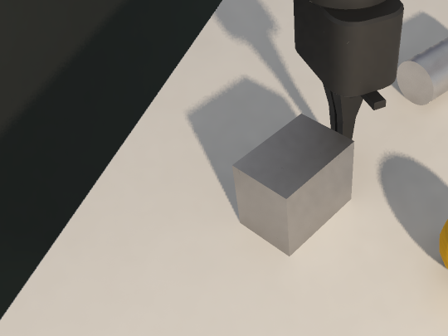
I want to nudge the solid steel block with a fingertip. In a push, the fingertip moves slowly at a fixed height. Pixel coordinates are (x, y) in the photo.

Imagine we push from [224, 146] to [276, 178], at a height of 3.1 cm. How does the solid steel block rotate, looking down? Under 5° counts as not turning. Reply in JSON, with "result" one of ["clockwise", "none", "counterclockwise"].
{"result": "counterclockwise"}
